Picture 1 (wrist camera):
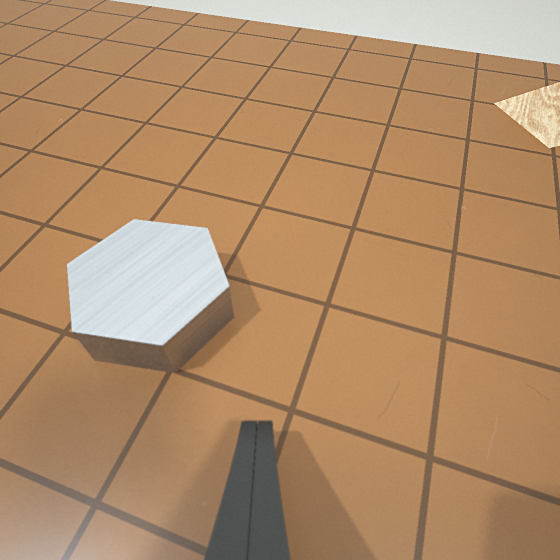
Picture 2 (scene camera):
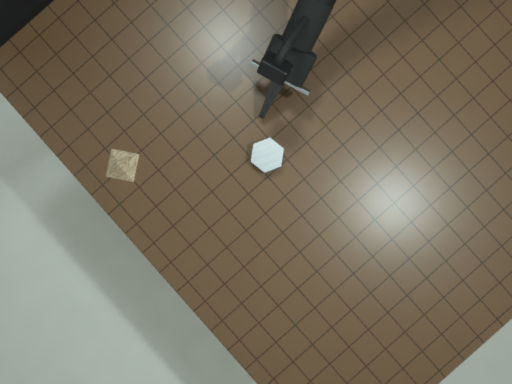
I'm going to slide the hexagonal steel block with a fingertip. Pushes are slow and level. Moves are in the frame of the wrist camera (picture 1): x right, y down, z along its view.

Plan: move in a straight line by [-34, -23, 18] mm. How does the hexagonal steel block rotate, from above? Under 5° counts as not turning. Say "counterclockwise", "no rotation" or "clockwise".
clockwise

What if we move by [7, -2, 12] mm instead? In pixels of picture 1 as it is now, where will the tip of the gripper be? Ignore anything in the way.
[282, 408]

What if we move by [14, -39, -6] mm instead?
[309, 290]

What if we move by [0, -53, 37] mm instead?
[263, 251]
